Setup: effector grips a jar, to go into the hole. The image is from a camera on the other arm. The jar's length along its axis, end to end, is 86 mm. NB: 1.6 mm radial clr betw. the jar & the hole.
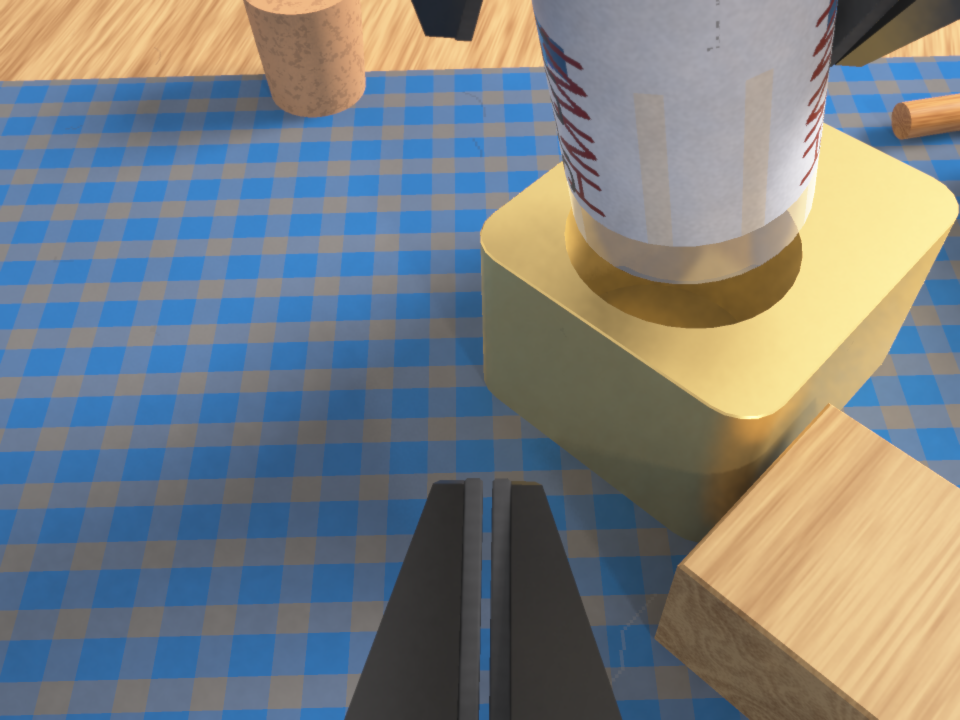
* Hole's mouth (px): x=682, y=237
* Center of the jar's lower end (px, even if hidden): x=690, y=195
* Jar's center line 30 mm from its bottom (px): x=684, y=49
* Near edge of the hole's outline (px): x=664, y=325
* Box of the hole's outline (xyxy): [564, 159, 801, 328]
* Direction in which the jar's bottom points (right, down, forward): [0.20, 0.52, 0.83]

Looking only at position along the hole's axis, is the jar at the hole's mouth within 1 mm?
No
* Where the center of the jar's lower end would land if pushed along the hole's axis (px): x=677, y=255
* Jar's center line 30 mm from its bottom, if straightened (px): x=723, y=32

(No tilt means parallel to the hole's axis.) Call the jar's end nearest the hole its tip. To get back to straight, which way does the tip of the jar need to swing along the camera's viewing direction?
Toward the camera

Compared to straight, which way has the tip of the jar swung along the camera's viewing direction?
Away from the camera

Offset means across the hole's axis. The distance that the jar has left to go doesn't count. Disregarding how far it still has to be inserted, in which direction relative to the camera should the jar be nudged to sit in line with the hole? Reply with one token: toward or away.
away

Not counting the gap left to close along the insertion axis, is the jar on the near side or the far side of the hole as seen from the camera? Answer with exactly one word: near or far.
near

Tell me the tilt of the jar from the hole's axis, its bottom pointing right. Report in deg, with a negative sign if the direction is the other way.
+9

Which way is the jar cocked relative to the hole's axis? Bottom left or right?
Right

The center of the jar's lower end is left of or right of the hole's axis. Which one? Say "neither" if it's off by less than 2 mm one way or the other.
neither
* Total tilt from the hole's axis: 12°
